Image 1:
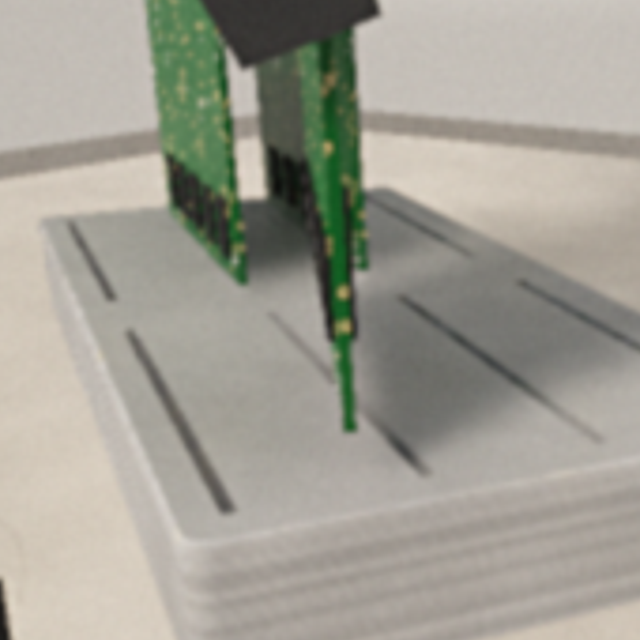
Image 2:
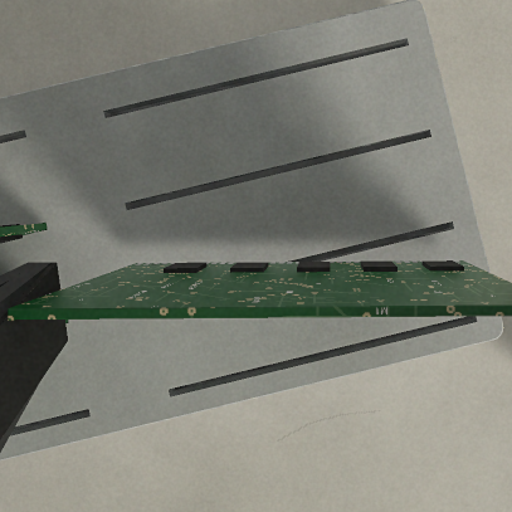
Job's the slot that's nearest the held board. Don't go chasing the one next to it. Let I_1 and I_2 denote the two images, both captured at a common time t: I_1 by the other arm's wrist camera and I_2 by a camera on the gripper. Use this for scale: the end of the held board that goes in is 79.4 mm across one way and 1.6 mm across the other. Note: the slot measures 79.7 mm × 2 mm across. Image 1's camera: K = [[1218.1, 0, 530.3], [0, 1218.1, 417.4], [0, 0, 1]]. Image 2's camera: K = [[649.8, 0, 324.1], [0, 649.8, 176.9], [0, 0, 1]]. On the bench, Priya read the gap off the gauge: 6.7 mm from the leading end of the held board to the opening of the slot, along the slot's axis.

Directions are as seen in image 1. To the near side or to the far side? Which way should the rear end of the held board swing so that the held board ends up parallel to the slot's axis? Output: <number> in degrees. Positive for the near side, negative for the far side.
0.0
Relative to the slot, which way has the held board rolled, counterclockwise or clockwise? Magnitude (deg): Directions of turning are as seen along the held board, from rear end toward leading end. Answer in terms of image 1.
clockwise, 13.2 deg
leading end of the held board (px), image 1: (331, 336)
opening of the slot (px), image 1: (334, 378)
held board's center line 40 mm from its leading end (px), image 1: (312, 54)
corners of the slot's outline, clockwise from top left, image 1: (266, 314), (277, 313), (432, 470), (416, 473)
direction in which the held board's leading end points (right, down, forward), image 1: [0.01, 0.93, 0.36]
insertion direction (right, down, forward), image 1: [0.01, 0.93, 0.36]
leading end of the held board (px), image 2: (299, 265)
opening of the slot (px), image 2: (300, 262)
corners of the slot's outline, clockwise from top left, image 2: (151, 294), (447, 222), (448, 230), (153, 302)
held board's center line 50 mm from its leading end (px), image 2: (289, 296)
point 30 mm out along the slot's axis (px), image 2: (295, 276)
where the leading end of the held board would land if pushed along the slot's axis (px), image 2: (300, 262)
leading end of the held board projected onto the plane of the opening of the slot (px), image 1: (334, 378)
